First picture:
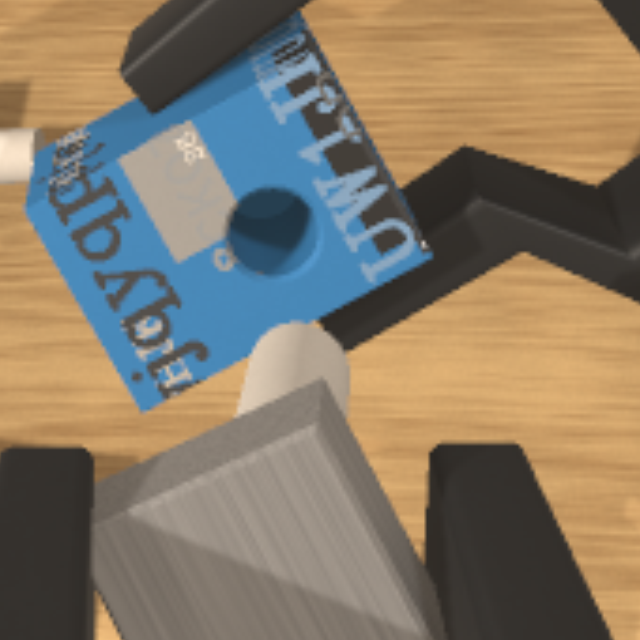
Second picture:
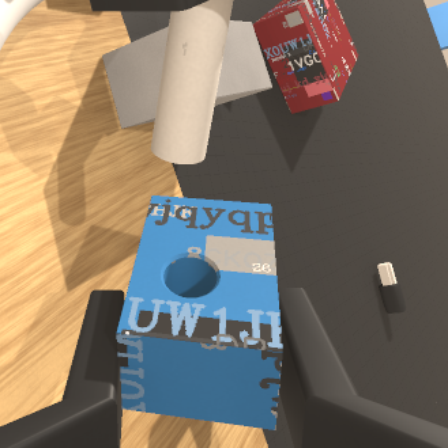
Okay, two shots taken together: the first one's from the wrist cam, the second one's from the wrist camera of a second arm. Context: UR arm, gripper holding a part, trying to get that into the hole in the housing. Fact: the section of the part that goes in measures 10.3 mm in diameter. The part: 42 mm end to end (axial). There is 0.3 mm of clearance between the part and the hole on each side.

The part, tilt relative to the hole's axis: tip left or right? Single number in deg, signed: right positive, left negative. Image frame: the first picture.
9
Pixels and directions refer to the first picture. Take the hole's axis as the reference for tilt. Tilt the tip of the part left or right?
Left
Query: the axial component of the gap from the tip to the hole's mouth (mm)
28.2
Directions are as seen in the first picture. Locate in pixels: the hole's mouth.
[273, 234]
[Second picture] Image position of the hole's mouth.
[190, 274]
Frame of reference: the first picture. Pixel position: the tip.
[299, 372]
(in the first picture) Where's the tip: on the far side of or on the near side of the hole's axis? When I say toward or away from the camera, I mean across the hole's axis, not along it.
far side
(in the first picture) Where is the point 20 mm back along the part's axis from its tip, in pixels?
[283, 470]
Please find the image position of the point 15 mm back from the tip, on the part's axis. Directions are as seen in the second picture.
[190, 75]
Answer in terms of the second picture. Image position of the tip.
[178, 151]
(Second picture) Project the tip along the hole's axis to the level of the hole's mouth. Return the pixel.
[179, 267]
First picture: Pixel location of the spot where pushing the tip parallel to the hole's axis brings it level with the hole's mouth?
[273, 257]
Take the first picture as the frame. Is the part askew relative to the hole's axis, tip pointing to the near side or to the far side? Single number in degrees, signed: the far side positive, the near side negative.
6
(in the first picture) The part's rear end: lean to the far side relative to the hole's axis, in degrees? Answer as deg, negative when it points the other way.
-6
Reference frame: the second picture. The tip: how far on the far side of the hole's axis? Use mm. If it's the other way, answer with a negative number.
1.7
